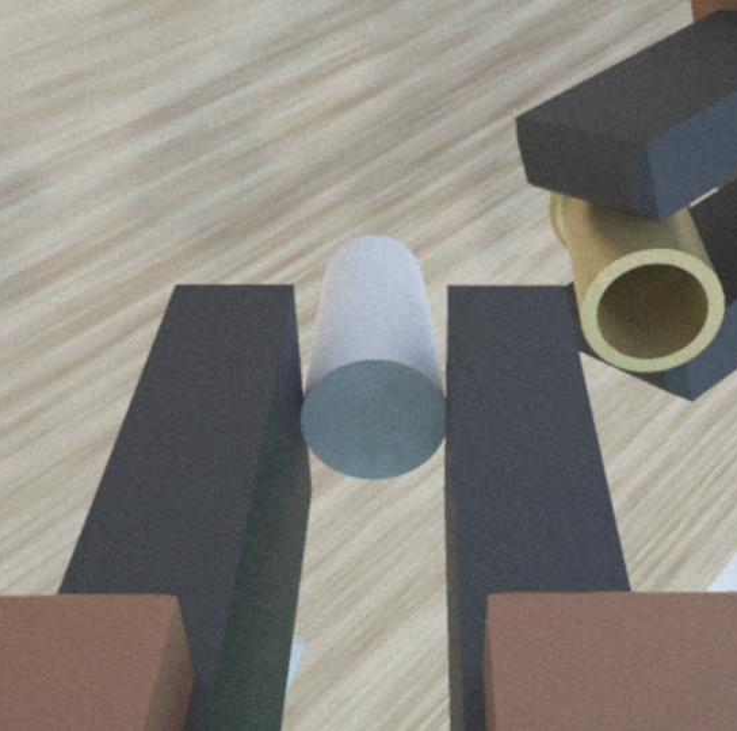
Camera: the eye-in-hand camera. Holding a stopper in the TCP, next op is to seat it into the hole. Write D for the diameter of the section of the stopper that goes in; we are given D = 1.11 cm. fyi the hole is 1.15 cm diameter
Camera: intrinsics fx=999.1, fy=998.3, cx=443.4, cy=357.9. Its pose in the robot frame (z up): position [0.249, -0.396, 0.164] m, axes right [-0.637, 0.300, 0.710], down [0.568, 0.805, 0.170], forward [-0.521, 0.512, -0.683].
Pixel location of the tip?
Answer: (373, 279)
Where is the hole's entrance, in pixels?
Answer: (652, 312)
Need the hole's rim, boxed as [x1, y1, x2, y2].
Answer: [596, 263, 708, 358]
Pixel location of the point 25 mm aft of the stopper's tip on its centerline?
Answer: (374, 421)
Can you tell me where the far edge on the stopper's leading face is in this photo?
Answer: (380, 320)
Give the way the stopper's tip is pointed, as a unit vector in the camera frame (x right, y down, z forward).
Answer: [-0.06, -0.52, 0.85]
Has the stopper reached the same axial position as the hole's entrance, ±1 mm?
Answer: Yes
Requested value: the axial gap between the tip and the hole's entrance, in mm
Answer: 1 mm
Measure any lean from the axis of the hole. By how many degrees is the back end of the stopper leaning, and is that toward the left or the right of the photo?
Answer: 5°, toward the right.
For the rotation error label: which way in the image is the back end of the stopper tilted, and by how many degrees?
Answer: Right, 5°
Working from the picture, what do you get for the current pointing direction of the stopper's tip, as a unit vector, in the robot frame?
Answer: [-0.70, -0.01, -0.71]
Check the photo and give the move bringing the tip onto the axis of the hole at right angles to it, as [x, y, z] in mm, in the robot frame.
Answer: [-17.0, 12.3, 19.9]
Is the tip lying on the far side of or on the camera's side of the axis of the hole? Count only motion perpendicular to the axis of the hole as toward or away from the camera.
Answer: Camera's side
